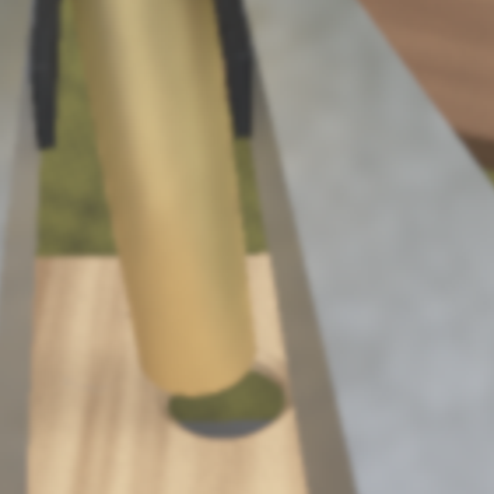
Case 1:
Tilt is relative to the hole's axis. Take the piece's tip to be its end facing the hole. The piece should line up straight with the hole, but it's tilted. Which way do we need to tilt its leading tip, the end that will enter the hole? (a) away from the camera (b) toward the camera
b
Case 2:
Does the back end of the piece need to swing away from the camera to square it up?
Yes
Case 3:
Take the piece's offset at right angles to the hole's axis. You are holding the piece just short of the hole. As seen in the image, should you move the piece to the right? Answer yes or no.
Yes
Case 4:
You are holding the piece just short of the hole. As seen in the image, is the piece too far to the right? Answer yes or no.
No
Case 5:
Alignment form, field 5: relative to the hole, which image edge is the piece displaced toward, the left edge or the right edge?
Left edge
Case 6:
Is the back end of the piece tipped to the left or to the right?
left
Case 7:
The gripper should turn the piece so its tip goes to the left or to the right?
So the tip goes to the left.
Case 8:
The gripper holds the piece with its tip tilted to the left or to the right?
The tip is tilted to the right.
